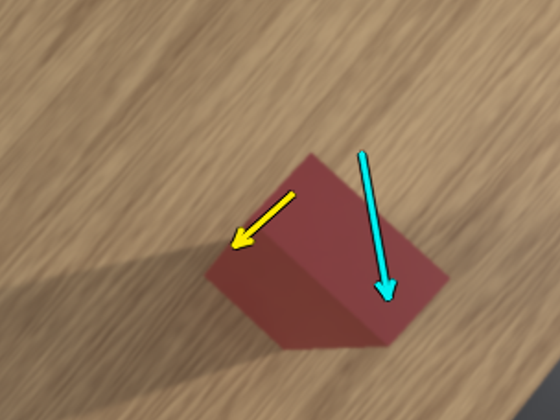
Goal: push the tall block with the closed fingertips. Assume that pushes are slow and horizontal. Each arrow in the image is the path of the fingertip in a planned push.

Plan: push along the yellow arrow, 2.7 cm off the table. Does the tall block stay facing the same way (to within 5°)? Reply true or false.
false
